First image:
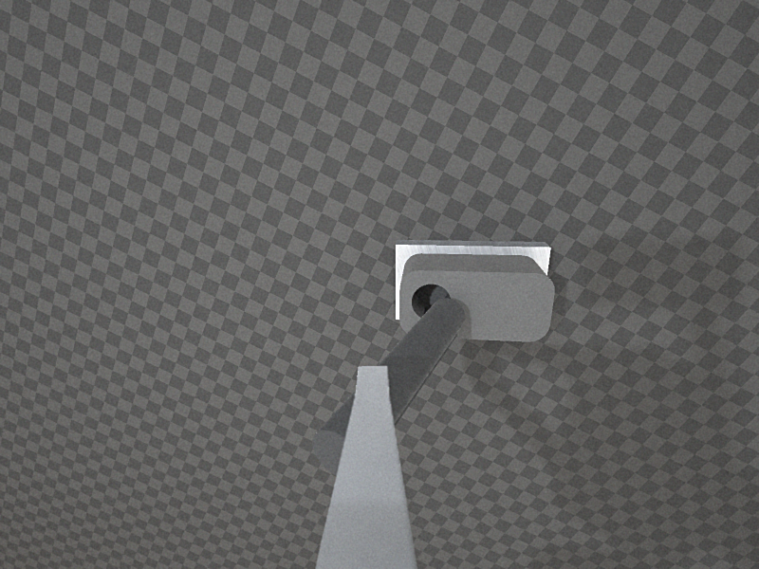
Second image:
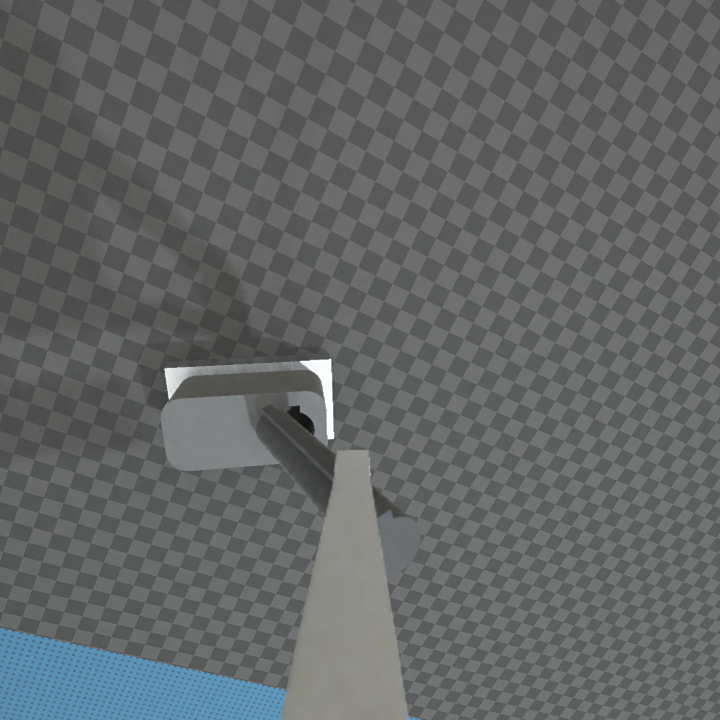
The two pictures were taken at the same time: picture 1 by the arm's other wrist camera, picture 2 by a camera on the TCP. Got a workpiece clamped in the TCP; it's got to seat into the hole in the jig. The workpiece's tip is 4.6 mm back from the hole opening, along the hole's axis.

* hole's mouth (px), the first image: [431, 302]
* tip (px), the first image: [448, 314]
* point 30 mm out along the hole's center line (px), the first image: [431, 327]
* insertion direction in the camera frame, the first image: [0.12, -0.33, 0.94]
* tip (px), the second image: [274, 427]
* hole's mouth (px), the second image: [293, 430]
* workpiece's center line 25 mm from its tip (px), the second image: [293, 446]
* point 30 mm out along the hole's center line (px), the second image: [293, 461]
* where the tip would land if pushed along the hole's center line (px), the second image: [275, 423]
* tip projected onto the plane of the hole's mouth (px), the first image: [447, 310]
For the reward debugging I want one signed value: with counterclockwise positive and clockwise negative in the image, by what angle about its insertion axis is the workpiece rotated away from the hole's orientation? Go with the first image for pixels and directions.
15.9°
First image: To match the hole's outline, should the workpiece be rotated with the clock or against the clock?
with
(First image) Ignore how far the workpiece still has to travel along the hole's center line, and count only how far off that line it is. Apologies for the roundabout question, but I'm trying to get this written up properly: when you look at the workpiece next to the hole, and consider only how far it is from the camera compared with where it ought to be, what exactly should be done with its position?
Move it closer to the camera
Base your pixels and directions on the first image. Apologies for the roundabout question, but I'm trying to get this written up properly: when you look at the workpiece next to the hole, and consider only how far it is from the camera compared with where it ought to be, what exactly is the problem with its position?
It's too far from the camera
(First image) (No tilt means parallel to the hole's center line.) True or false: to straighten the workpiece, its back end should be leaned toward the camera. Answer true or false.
true
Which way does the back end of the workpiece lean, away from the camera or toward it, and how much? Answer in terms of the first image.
Away from the camera, 2.0 degrees.
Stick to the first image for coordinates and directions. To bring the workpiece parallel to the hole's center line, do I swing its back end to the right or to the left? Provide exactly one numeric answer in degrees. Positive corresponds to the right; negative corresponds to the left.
21.3
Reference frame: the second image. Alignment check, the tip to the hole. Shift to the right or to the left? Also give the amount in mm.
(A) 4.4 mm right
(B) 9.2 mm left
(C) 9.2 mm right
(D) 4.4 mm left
C
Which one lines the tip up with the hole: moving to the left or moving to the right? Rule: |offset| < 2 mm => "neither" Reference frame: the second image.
right
